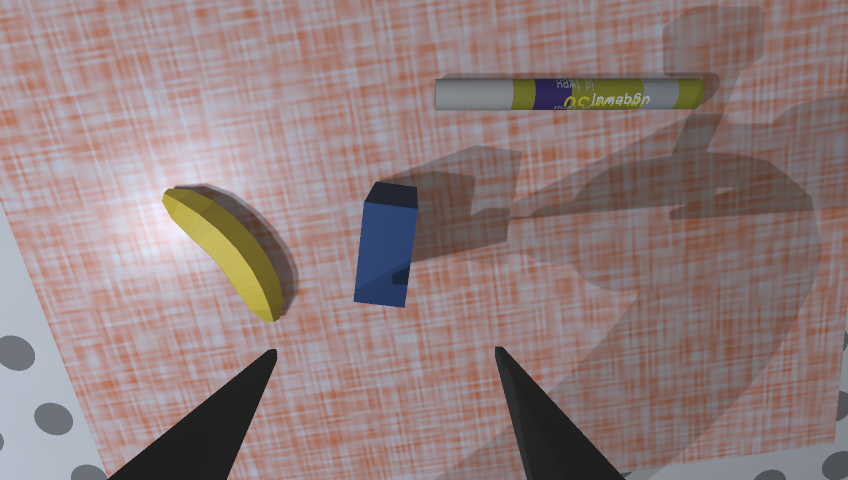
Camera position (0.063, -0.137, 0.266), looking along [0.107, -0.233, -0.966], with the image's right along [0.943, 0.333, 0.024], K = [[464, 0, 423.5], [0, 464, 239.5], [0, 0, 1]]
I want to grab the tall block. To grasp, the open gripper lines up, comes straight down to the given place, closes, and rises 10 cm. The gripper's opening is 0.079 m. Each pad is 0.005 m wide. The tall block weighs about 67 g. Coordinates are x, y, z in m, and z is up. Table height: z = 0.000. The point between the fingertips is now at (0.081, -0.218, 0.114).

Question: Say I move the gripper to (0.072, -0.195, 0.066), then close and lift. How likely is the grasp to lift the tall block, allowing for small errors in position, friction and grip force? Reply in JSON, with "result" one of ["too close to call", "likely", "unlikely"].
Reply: {"result": "too close to call"}

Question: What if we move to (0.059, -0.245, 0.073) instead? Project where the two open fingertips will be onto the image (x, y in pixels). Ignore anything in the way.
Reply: (238, 345) and (412, 343)

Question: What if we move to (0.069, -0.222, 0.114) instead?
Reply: (240, 353) and (459, 351)

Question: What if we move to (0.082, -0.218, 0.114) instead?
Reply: (277, 353) and (495, 351)

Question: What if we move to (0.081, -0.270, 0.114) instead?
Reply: (242, 468) and (446, 464)

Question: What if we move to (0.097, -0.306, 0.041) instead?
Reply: (300, 432) and (441, 430)

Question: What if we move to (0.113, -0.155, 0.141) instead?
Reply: (416, 242) and (696, 240)

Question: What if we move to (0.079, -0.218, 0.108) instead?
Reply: (274, 344) and (486, 341)
